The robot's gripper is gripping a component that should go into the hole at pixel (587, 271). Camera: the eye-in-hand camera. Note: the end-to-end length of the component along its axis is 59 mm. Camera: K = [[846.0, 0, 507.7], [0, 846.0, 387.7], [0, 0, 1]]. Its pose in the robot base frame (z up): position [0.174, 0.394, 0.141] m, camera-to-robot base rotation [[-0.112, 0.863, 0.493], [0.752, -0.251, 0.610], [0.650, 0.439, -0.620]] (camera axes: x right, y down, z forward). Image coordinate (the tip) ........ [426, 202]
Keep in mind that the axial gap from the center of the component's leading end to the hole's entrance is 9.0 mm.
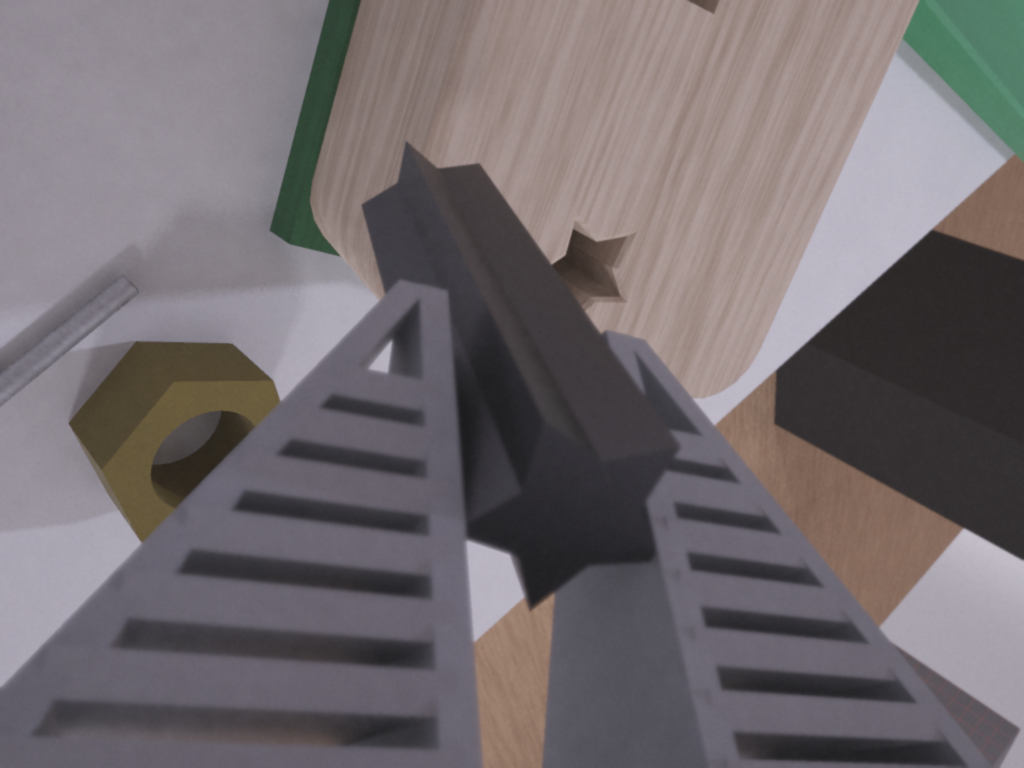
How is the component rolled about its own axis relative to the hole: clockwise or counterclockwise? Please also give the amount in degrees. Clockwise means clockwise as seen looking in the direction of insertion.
Counterclockwise, 2 degrees

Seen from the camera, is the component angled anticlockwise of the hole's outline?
Yes

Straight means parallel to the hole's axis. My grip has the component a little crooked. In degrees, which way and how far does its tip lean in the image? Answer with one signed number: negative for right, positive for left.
-10°

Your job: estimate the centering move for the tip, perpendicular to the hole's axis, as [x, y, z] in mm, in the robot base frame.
[13.0, 27.0, 9.7]

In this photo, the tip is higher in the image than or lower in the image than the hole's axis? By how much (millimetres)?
Higher, 15.3 mm

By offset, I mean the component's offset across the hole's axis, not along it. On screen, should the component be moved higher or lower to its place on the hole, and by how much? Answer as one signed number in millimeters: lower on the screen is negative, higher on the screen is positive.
-15.3 mm

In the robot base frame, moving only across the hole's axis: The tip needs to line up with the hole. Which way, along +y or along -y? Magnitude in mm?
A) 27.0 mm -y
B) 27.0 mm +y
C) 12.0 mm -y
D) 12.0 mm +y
B

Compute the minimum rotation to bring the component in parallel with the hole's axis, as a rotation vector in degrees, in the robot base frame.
[-10, -5, -2]

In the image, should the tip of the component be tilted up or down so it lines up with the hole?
down

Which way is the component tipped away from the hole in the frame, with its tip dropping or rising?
rising

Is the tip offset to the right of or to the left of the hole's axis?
Left

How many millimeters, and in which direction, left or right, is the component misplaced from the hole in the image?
27.5 mm, left

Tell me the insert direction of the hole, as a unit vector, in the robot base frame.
[0.09, 0.30, -0.95]
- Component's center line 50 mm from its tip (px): [534, 432]
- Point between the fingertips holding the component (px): [513, 329]
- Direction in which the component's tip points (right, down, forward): [-0.23, -0.51, 0.83]
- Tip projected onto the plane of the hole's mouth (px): [404, 186]
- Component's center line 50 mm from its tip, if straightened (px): [656, 366]
